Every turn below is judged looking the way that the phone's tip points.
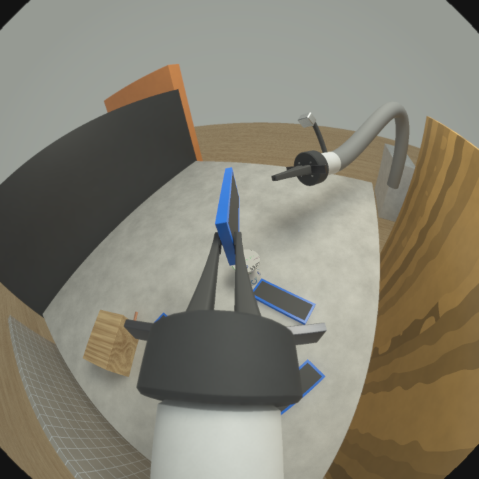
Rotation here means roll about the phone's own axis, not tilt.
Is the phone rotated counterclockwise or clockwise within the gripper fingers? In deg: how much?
Counterclockwise, 11°
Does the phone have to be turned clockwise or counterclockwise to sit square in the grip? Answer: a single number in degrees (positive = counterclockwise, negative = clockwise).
-11
